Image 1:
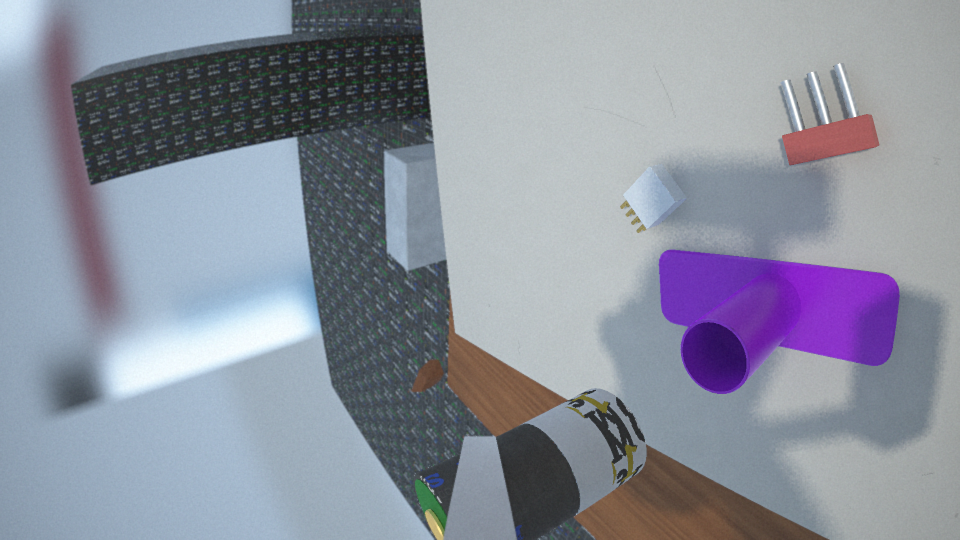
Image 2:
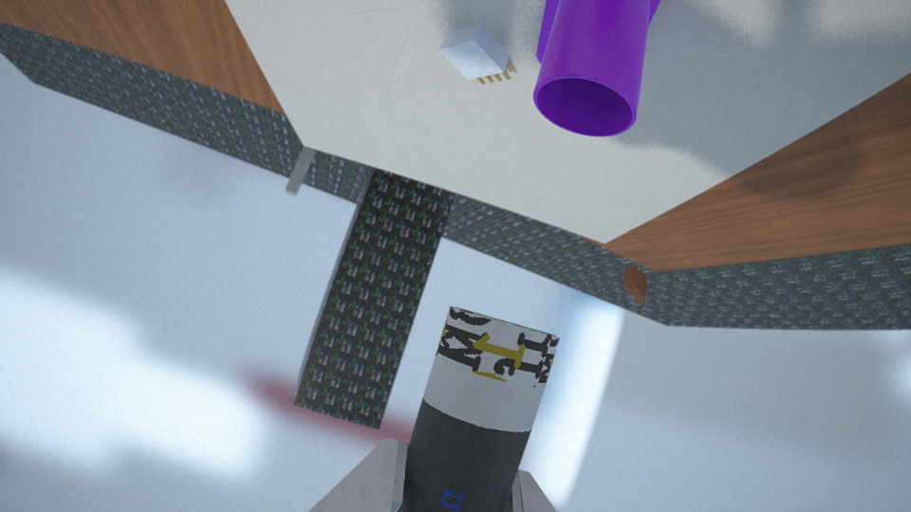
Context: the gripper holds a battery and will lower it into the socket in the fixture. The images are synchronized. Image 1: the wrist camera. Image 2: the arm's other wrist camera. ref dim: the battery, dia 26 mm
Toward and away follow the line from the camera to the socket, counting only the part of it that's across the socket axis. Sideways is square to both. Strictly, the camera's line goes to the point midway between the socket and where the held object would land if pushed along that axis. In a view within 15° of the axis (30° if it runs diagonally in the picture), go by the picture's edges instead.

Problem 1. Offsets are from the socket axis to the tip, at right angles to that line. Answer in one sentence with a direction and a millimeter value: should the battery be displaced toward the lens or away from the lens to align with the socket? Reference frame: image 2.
It should be displaced 4 mm away from the lens.

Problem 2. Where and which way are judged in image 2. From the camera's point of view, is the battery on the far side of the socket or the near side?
The near side

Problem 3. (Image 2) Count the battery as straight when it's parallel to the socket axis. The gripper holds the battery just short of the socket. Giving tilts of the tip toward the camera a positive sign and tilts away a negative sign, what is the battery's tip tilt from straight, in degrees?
+5°

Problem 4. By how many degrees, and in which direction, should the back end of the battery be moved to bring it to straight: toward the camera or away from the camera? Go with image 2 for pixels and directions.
5°, toward the camera

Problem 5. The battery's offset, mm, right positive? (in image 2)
-5 mm

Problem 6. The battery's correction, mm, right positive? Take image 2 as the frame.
5 mm
